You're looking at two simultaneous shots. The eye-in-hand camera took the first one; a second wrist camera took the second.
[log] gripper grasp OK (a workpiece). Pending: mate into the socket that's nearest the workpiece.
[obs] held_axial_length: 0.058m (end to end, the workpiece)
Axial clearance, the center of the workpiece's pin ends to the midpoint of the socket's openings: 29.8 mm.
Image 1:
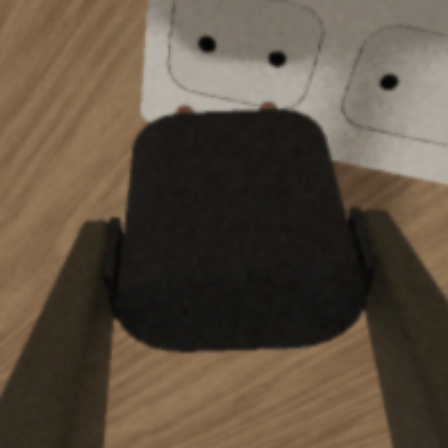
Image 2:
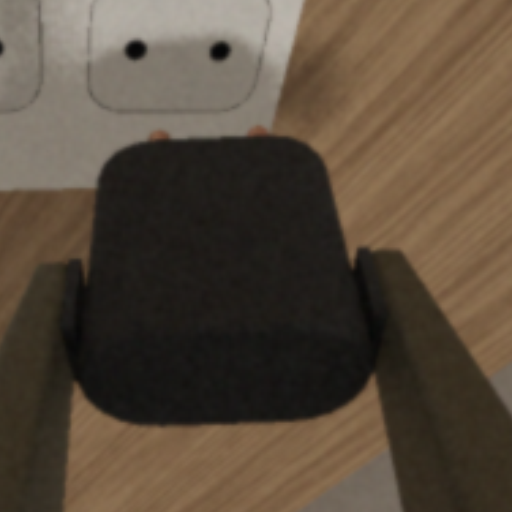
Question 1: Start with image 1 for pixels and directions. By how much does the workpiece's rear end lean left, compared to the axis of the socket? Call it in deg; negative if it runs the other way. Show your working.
Tip at (226, 110)
50 mm back along its center line: (237, 276)
If it were straight, that would be at (184, 271)
The difference has a component of 52.9 px right
At about 5.75 px/mm, that's 52.9 / 5.75 = 9.2 mm
Its rear end leans asin(9.2 / 50) = 11° that way, so its tip points left
Final answer: -11
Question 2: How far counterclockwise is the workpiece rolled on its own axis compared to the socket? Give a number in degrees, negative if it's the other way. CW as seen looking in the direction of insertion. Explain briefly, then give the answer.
Across its tip, its midline runs from (176, 112) to (276, 107)
Matched to the socket, that would run from (176, 104) to (275, 114)
So it's rolled about 10° counterclockwise
Final answer: 10
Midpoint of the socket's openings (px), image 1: (242, 51)
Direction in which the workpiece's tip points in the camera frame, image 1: [-0.02, -0.73, 0.69]
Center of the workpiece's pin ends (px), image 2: (208, 135)
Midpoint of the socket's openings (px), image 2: (178, 50)
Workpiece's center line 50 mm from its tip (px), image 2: (222, 336)
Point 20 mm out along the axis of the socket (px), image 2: (198, 101)
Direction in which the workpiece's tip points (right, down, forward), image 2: [-0.02, -0.73, 0.69]
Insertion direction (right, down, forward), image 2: [-0.20, -0.72, 0.67]
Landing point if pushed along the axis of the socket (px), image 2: (178, 56)
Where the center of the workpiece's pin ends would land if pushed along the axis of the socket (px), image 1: (242, 46)
